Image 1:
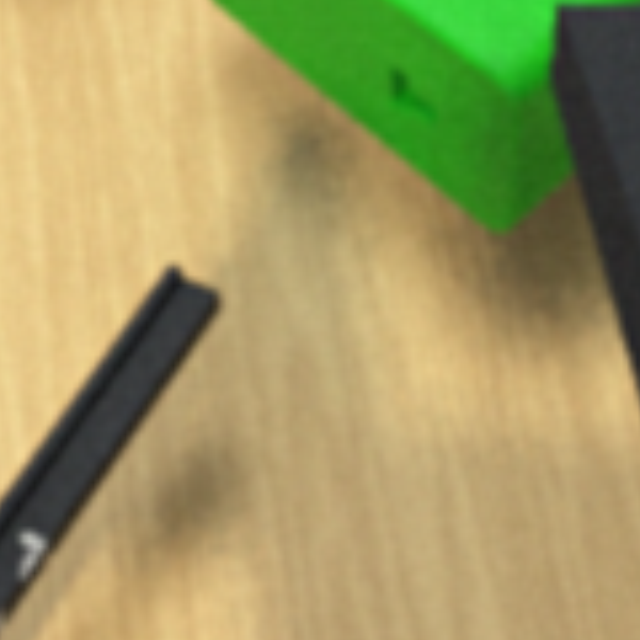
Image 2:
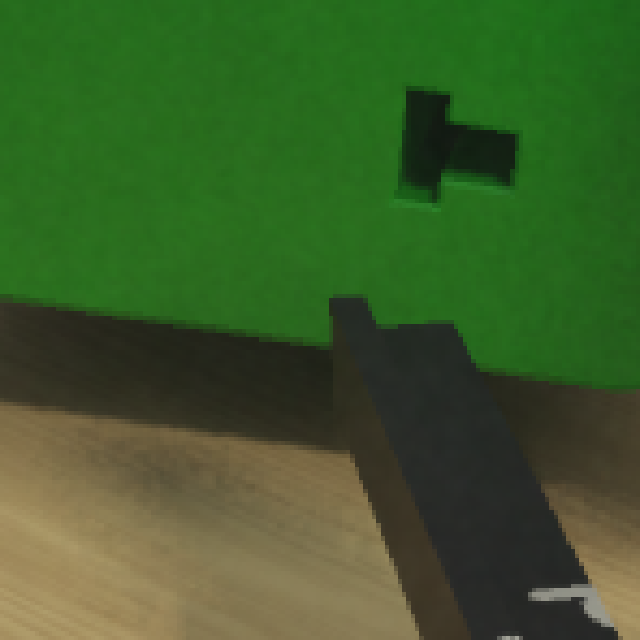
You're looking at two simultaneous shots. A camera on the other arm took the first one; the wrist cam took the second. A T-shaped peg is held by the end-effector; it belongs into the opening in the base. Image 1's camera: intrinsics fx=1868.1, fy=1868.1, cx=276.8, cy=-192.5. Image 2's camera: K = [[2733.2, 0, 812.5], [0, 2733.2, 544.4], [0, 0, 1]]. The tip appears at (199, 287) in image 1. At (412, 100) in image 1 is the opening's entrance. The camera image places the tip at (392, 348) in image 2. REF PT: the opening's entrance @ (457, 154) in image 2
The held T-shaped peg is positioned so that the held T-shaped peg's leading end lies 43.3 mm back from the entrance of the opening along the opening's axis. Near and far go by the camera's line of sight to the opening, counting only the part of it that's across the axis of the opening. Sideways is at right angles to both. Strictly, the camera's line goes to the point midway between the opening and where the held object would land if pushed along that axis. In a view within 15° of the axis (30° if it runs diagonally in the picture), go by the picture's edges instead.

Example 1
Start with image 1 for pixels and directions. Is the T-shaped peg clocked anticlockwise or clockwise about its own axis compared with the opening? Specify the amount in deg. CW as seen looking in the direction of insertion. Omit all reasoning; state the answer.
anticlockwise, 8°
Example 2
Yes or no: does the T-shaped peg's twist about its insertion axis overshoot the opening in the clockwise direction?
No
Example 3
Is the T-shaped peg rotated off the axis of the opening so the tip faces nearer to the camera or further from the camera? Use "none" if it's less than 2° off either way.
further
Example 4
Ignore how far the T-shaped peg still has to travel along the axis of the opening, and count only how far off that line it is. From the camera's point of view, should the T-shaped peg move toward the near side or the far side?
Toward the near side.
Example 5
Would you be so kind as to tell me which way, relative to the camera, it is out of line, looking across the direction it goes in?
Away from the camera
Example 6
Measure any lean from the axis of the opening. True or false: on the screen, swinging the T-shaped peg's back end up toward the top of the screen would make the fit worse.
False
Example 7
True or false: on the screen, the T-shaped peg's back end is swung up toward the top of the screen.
False
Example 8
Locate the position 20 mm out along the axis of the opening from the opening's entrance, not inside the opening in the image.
(316, 179)
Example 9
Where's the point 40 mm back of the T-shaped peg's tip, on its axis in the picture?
(29, 530)
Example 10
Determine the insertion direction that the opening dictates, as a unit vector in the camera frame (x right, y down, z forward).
[0.73, -0.50, 0.47]
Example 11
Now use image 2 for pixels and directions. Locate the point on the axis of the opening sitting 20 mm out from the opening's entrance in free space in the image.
(428, 224)
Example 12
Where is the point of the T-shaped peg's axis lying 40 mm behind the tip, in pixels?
(514, 614)
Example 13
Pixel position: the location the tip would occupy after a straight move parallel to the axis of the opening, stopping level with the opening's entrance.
(461, 175)
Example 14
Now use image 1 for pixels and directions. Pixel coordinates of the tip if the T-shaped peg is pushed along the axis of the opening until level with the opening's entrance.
(414, 109)
